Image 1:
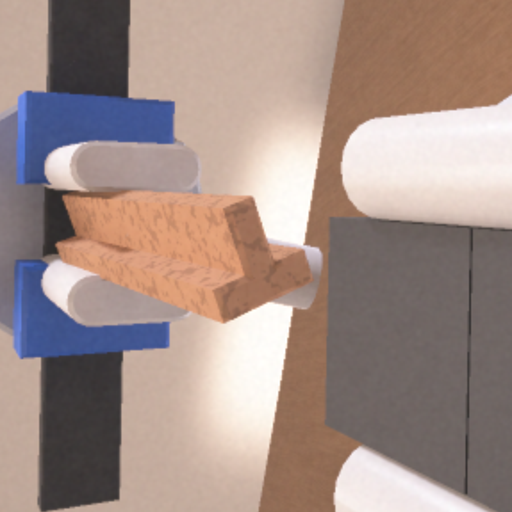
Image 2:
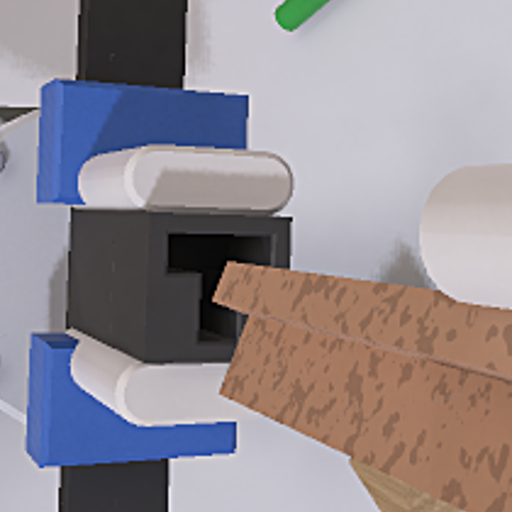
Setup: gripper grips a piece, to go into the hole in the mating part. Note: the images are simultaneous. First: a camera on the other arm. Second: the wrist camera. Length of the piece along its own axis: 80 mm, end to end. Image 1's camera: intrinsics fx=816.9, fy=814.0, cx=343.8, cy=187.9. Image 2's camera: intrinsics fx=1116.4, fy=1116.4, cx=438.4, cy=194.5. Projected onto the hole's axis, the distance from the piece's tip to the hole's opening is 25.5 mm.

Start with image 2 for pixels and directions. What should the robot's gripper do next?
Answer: Twist the piece 21° counterclockwise, as seen from its tail end. Move the piece 5 mm up in the image and 3 mm farther from the camera. Then guide it straight in.
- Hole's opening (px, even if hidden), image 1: (411, 314)
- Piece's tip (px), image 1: (257, 253)
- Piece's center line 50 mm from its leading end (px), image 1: (128, 230)
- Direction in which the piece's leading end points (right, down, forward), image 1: [0.53, 0.01, -0.85]
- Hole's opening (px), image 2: (220, 287)
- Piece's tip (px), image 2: (257, 340)
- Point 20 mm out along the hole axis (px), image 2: (275, 299)
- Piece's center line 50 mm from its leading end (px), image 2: (509, 418)
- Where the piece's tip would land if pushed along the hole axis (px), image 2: (188, 319)
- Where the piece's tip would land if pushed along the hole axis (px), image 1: (377, 274)

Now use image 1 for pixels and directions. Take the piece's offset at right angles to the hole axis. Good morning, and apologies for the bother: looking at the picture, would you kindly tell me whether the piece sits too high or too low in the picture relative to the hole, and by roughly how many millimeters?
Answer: Too high, by 3 mm
